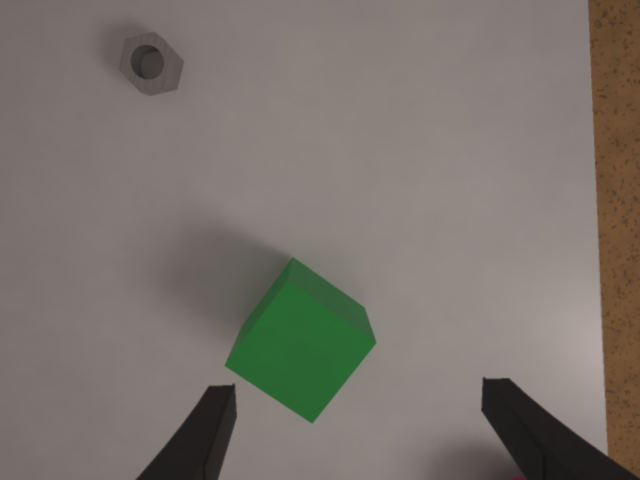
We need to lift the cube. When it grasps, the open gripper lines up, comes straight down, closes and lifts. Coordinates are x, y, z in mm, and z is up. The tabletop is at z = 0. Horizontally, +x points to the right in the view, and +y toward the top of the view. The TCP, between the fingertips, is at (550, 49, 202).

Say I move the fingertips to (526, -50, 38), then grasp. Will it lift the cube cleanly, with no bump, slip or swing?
No.
